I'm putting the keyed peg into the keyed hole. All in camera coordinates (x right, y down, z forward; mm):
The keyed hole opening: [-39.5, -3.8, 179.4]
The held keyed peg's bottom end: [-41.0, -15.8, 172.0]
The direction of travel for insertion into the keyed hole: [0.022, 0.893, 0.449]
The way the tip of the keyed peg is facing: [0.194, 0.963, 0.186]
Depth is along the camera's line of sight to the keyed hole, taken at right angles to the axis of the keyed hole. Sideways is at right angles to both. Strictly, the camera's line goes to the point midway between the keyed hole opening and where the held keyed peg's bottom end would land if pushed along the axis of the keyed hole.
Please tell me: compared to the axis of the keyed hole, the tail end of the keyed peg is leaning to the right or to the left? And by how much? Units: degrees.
6° left
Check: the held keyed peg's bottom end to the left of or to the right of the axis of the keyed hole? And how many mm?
1 mm left
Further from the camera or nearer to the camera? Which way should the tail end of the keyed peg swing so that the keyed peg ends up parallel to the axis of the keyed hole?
nearer
